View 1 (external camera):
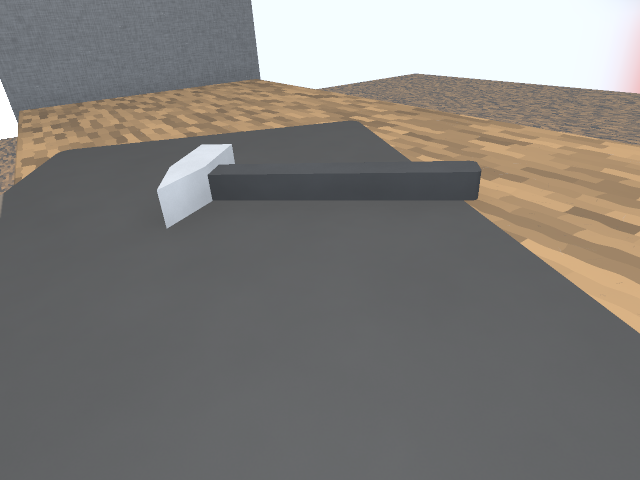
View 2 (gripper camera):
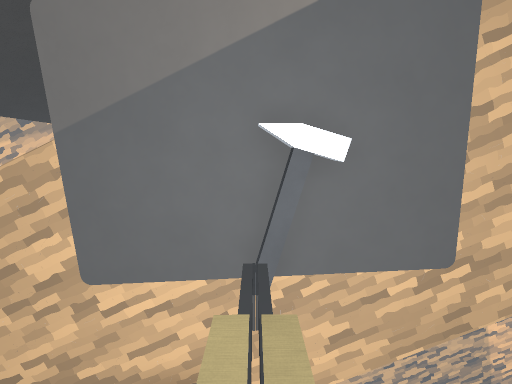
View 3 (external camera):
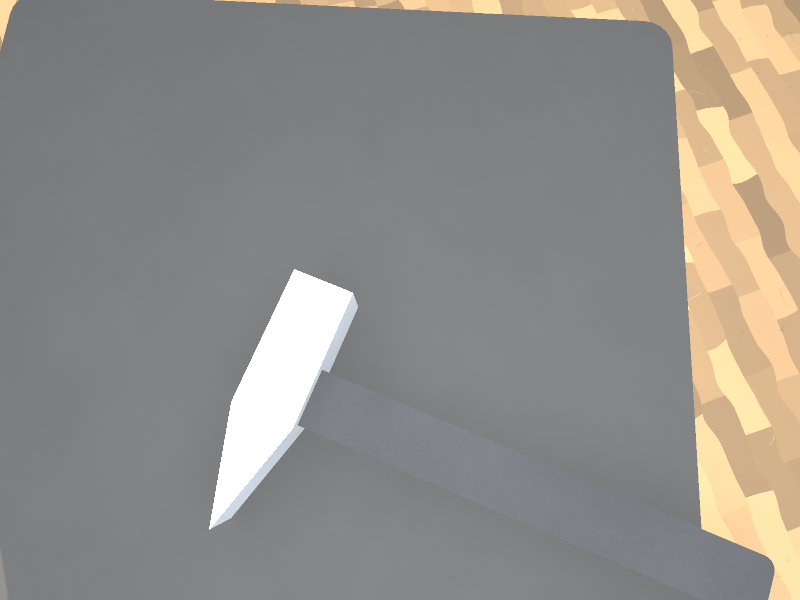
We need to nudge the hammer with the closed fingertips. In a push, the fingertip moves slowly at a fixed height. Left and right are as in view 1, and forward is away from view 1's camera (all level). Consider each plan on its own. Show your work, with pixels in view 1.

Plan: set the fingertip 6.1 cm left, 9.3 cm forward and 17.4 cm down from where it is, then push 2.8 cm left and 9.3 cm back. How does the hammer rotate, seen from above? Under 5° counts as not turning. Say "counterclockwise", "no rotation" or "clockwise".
Center of mass: (214, 177)
Path: (261, 165) to (209, 205)
Looking along the push, its line passes 2.4 cm left of the center of mass.
Pushing on the left turns it clockwise.
Answer: clockwise

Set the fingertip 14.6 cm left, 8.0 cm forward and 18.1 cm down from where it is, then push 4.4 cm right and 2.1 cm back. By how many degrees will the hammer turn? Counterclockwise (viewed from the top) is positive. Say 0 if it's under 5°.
Center of mass: (214, 177)
Path: (170, 181) to (212, 186)
Looking along the push, its line passes 0.1 cm left of the center of mass.
That leaves almost no lever to turn it.
Answer: 0

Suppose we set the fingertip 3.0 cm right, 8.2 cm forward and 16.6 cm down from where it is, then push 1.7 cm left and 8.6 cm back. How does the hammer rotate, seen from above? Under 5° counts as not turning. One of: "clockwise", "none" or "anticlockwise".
Center of mass: (214, 177)
Path: (357, 154) to (344, 189)
Looking along the push, its line passes 12.0 cm left of the center of mass.
Pushing on the left turns it clockwise.
Answer: clockwise

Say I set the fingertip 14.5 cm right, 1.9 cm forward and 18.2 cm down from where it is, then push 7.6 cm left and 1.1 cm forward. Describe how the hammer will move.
Center of mass: (214, 177)
Path: (508, 187) to (410, 188)
Looking along the push, its line passes 0.2 cm left of the center of mass.
That leaves almost no lever to turn it.
Answer: It slides along with almost no turn.
